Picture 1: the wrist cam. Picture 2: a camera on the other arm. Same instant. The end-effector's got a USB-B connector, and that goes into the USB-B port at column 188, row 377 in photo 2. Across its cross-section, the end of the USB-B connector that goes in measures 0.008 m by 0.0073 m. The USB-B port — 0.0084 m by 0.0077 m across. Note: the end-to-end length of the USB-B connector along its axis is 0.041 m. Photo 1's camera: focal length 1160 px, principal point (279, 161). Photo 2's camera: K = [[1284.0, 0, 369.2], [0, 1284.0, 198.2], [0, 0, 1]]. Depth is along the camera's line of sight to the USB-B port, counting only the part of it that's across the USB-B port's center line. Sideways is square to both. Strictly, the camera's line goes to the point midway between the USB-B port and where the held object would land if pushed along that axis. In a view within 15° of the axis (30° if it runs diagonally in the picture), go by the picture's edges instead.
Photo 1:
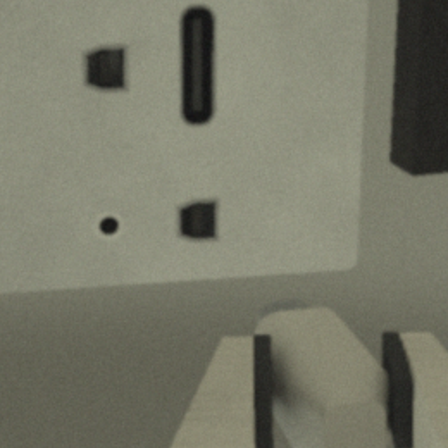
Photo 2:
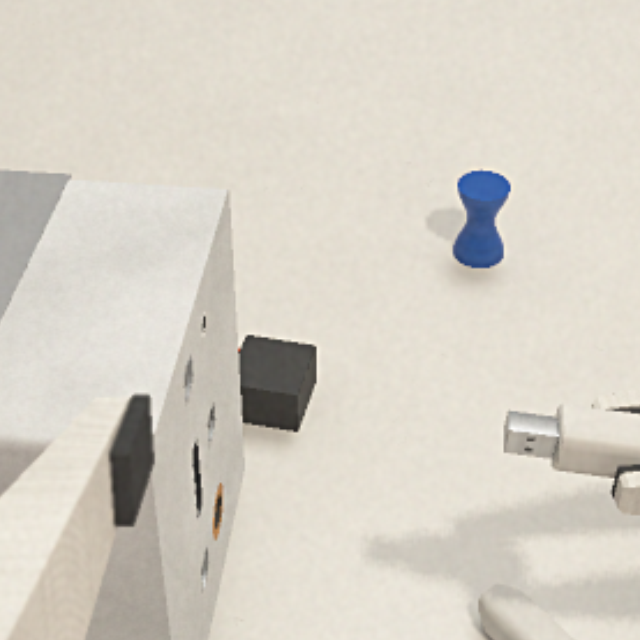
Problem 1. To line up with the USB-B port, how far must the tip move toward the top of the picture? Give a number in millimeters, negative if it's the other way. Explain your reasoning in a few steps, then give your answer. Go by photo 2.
Tip at (505, 429), USB-B port at (188, 377)
Gap along the axis ≈ 75.8 mm
Pushed straight in, it lands at (190, 406)
Its miss has a component of 28.8 px toward the bottom of the picture
Scale that way ≈ 4.23 px/mm
Offset = 28.8 / 4.23 = 6.8 mm
Final answer: 6.8
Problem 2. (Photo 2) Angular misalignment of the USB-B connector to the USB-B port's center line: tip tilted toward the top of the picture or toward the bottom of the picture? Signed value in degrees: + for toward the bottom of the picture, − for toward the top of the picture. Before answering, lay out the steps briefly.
Tip at (505, 429)
30 mm back along its center line: (630, 446)
If it were straight, that would be at (633, 438)
The difference has a component of 8.1 px toward the bottom of the picture
At about 4.29 px/mm, that's 8.1 / 4.29 = 1.9 mm
Its back end leans asin(1.9 / 30) = 4° that way, so its tip points toward the top of the picture
Final answer: -4
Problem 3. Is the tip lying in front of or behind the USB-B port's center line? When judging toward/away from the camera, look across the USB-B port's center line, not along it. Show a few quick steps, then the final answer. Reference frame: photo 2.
Photo 2: tip at (505, 429), USB-B port at (188, 377)
Photo 1: tip at (279, 324), USB-B port at (197, 220)
Let g be the gap along the axis, d the offset away from photo 2's camera, and s the offset downward in photo 2
s ≈ 6.8 mm
In photo 2 it looks 75.6 mm out along the axis: 0.98 g + 0.18 d = 75.6
In photo 1 it looks 20.5 mm out along the axis: 0.37 g - 0.87 d - 0.33 s = 20.5
Solving: g = 76.0 mm, d = 6.2 mm
Final answer: behind
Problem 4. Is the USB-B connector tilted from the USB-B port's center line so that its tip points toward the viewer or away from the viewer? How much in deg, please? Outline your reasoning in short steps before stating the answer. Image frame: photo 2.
If it were straight, the USB-B connector would be seen about 93° from end-on
It's seen about 97° from end-on
Its back end leans 97 - 93 = 4° away from the viewer, so its tip points toward the viewer
Final answer: toward, 4 degrees
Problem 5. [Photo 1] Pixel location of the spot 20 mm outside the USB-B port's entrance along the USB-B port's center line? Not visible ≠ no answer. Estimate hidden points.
(213, 252)
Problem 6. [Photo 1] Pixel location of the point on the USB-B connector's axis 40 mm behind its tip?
(351, 428)
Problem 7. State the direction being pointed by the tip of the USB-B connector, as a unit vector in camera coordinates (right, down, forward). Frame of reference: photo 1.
[-0.22, -0.19, 0.96]
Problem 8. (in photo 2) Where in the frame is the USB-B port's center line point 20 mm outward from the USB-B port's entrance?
(272, 383)
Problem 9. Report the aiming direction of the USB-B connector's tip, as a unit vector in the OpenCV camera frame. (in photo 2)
[-0.99, -0.13, 0.00]
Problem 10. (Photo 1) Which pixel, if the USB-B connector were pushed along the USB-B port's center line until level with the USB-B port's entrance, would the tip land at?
(201, 182)
